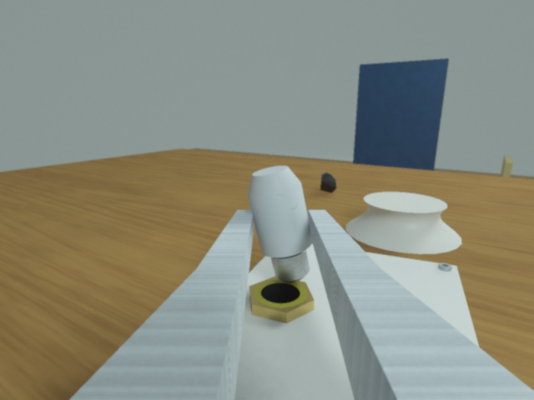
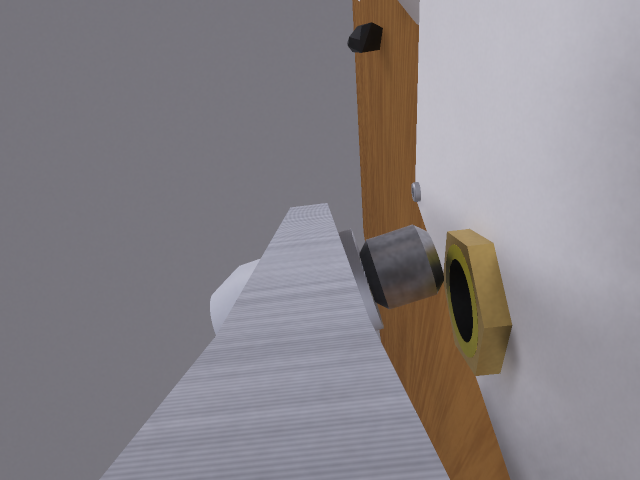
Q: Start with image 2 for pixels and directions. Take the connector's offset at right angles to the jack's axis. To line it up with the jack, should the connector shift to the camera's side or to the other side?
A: the camera's side

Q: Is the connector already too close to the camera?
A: No

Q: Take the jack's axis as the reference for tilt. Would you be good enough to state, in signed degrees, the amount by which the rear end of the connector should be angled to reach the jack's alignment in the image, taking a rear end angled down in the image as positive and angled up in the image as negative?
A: -11.3°

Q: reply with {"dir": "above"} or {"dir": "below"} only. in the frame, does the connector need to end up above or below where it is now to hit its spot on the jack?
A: {"dir": "below"}

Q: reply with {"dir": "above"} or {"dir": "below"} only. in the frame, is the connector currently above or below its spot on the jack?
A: {"dir": "above"}

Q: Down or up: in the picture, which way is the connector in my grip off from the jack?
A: up

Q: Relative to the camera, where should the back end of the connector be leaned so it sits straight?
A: Toward the camera

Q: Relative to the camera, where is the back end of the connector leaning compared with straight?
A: Away from the camera

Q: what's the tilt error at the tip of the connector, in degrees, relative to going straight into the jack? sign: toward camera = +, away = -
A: +4.8°
